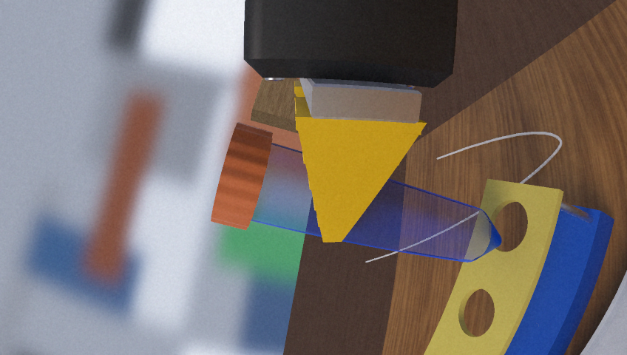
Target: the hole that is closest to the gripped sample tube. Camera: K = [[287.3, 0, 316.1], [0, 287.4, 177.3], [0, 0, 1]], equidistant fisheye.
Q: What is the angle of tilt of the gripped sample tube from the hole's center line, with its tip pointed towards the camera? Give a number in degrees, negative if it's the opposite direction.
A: -4
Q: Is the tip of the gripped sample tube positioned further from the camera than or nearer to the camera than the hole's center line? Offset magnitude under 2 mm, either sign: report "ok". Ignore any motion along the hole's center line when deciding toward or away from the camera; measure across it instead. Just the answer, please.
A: further
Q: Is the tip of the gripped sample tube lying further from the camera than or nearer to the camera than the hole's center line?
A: further
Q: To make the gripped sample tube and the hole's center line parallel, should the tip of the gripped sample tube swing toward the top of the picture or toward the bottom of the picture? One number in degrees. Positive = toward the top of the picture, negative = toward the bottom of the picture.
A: 1
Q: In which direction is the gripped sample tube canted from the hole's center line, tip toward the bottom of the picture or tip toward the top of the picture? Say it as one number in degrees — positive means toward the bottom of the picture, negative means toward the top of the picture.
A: 1
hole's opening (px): [507, 225]
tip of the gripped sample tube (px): [496, 240]
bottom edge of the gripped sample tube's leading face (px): [495, 247]
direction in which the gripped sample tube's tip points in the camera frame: [0.92, 0.26, 0.28]
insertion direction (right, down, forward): [0.94, 0.25, 0.22]
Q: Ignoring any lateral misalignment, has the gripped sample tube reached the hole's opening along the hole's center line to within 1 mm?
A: yes
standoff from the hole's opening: 0.4 mm
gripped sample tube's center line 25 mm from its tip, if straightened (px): [466, 234]
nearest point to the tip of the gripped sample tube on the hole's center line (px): [506, 225]
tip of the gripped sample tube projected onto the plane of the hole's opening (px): [497, 240]
